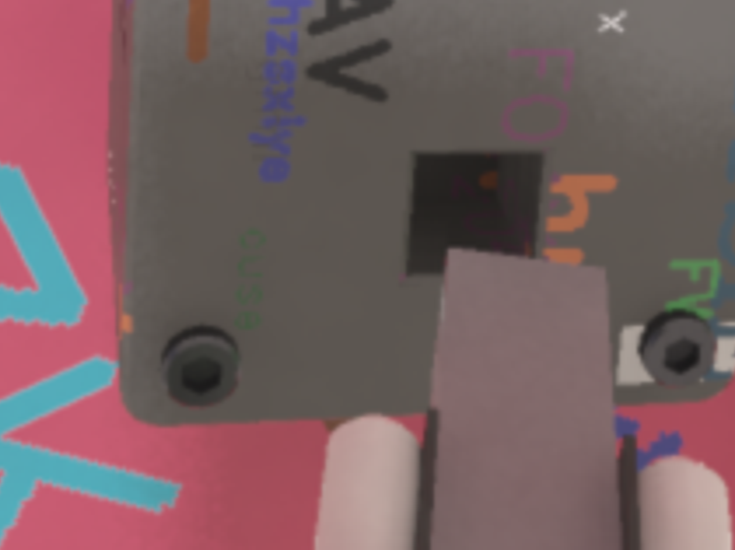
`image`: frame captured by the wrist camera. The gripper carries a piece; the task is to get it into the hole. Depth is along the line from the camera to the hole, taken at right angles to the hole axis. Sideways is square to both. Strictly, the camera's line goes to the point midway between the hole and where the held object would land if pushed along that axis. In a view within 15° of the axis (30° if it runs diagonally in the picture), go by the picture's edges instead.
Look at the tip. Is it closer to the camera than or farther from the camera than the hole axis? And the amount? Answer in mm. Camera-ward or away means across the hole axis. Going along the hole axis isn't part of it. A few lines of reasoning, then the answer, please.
Tip at (517, 318), hole at (476, 217)
Gap along the axis ≈ 18.4 mm
Pushed straight in, it lands at (449, 171)
Its miss has a component of 53.9 px closer to the camera
Scale that way ≈ 12.68 px/mm
Offset = 53.9 / 12.68 = 4.3 mm
Final answer: Closer, 4.3 mm
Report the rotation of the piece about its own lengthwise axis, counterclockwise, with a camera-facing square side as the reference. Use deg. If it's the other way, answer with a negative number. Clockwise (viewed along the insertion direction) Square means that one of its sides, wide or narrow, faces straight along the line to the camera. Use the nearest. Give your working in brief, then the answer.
Across its tip, its midline runs from (440, 308) to (594, 328)
Square to the camera, that would run from (440, 314) to (595, 322)
So it's rolled about 6° clockwise
Final answer: -6
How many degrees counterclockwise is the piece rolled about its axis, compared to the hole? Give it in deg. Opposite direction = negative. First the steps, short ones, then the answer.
Across its tip, its midline runs from (440, 308) to (594, 328)
Matched to the hole, that would run from (440, 308) to (594, 328)
So it's rolled about 0°
Final answer: 0
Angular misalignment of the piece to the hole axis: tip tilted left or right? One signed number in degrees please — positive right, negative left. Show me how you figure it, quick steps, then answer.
Tip at (517, 318)
10 mm back along its center line: (516, 451)
If it were straight, that would be at (565, 422)
The difference has a component of 57.6 px left
At about 18.59 px/mm, that's 57.6 / 18.59 = 3.1 mm
Its rear end leans asin(3.1 / 10) = 18° that way, so its tip points right
Final answer: 18
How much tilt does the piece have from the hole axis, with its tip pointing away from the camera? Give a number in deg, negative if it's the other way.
-4
